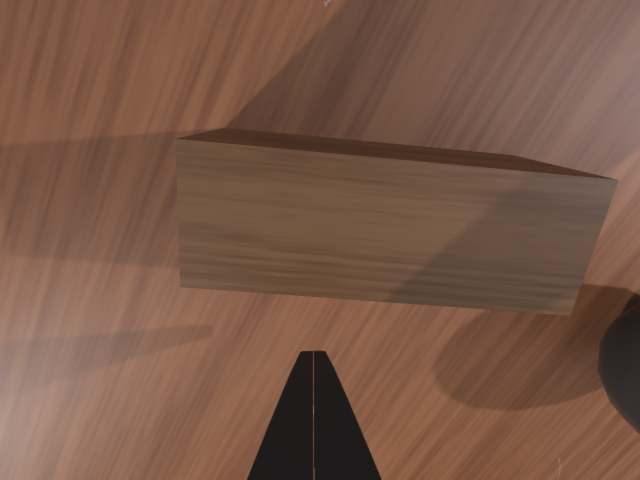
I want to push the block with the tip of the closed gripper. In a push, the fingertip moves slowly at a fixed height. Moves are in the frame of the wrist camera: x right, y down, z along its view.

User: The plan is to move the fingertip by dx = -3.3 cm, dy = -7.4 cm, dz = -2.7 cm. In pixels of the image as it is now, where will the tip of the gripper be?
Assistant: [214, 161]

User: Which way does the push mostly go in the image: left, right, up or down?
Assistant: up

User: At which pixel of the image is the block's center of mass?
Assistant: [375, 209]

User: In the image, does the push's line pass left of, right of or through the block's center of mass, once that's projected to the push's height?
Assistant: Left of it

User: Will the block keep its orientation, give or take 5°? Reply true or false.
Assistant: false

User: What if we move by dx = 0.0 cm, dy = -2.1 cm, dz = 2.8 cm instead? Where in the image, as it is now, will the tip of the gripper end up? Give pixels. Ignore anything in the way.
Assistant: [314, 294]
